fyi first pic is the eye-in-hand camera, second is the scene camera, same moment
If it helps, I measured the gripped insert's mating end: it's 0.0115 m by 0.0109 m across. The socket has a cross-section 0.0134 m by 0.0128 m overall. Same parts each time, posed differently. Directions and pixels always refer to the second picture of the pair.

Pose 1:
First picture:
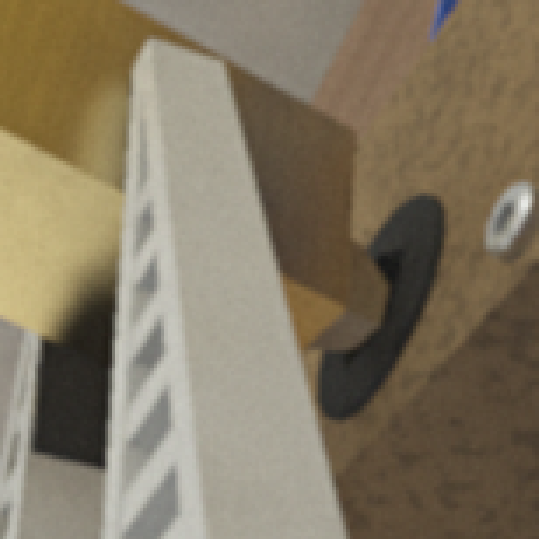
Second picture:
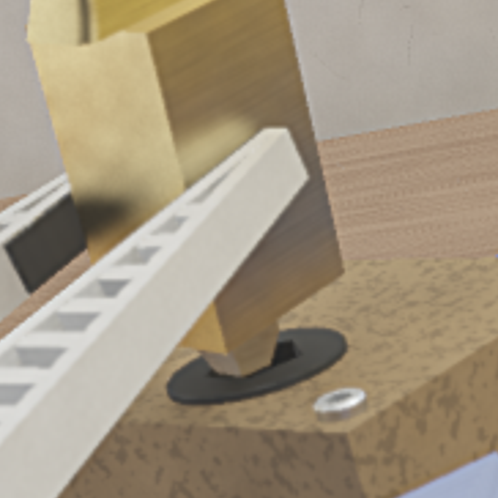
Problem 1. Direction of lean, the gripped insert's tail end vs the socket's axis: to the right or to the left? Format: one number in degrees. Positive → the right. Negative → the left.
2

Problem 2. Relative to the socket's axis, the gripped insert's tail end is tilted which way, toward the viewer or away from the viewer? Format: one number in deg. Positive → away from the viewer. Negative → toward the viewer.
-8

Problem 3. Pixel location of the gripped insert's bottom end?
(244, 364)

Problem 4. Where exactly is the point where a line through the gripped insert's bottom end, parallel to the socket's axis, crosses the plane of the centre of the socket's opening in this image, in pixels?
(246, 371)

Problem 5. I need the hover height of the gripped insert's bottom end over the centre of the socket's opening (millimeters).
1.0

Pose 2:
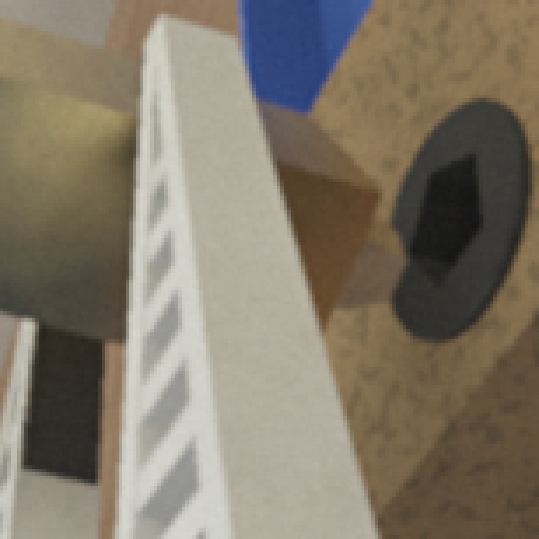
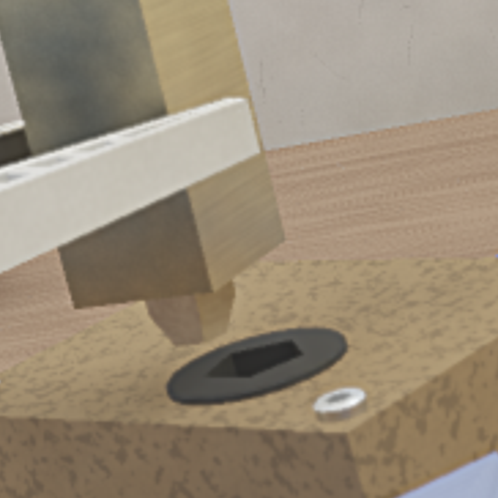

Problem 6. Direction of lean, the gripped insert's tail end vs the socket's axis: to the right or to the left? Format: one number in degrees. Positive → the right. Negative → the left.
2

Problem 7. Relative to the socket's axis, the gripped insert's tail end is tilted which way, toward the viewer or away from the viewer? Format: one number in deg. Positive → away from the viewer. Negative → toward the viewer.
2

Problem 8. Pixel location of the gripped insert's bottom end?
(199, 338)

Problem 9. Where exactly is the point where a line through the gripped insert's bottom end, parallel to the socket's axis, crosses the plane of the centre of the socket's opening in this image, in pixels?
(209, 370)

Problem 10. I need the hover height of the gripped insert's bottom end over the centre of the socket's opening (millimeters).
4.5
